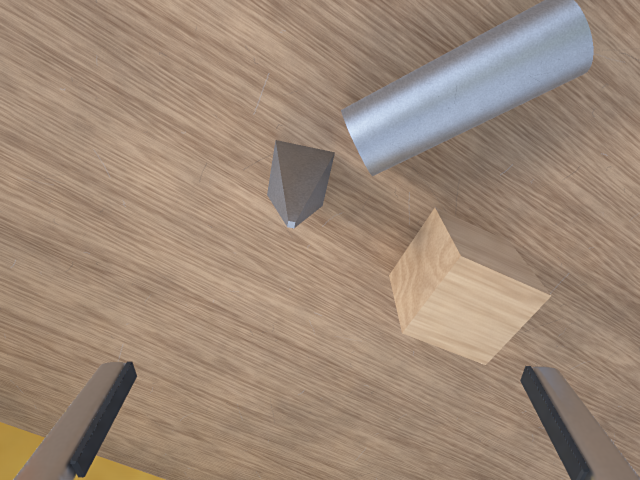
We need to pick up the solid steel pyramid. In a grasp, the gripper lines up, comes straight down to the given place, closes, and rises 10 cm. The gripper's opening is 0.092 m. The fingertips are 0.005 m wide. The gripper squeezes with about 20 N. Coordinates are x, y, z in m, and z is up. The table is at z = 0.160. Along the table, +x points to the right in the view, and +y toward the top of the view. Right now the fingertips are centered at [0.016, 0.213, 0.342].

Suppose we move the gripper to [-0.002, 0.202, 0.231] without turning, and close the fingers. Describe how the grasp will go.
The fingers miss it, and close on air.

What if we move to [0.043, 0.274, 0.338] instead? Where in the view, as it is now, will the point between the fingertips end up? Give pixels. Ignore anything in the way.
[488, 98]

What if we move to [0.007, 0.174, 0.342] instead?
[293, 466]
